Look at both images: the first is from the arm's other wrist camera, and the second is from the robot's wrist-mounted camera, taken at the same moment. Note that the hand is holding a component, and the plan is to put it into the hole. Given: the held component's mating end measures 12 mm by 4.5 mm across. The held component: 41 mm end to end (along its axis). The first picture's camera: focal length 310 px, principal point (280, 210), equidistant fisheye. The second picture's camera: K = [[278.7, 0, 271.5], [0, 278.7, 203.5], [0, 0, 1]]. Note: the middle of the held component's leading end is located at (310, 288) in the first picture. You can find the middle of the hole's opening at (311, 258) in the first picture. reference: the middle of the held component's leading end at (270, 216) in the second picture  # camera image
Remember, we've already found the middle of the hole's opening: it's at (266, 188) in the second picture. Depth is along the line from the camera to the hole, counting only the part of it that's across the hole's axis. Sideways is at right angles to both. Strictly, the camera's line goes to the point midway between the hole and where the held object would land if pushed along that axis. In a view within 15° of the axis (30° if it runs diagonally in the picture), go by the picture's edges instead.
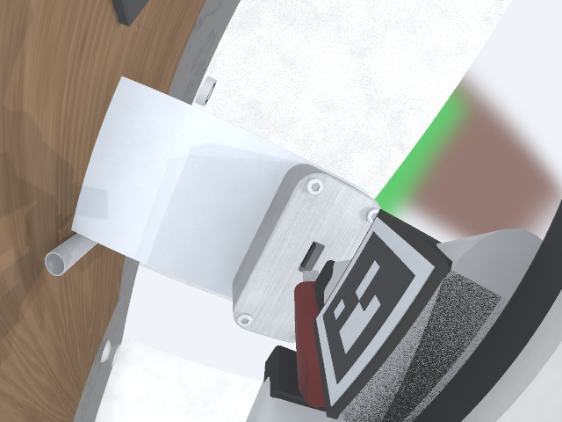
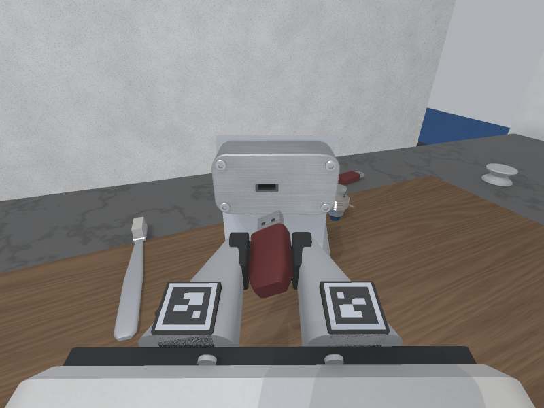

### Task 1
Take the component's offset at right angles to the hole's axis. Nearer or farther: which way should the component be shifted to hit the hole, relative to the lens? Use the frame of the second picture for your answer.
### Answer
Nearer

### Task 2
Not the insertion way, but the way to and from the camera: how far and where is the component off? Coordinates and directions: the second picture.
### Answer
5.0 mm too far from the camera

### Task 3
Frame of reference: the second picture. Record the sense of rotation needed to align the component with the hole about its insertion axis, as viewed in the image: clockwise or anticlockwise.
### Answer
clockwise

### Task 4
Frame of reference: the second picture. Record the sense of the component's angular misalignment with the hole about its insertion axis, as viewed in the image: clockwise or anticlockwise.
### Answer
anticlockwise

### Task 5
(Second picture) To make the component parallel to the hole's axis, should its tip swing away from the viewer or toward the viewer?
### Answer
Away

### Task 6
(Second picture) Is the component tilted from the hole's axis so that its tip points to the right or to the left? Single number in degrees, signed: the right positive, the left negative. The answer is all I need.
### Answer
-0.8

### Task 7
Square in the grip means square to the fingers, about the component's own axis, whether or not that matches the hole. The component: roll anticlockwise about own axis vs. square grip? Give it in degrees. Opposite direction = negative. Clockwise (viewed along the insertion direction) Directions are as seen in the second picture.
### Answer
+28.3
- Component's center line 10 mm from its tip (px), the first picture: (313, 305)
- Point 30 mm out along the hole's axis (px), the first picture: (336, 303)
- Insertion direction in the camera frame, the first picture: [-0.15, -0.28, 0.95]
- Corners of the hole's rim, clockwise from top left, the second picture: (255, 183), (278, 183), (278, 192), (255, 192)
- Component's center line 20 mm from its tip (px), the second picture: (270, 247)
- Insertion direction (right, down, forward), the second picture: [0.00, -0.50, 0.86]
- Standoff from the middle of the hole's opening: 21.2 mm
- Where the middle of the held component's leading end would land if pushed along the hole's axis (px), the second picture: (270, 196)
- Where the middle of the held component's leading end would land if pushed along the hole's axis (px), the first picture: (296, 258)
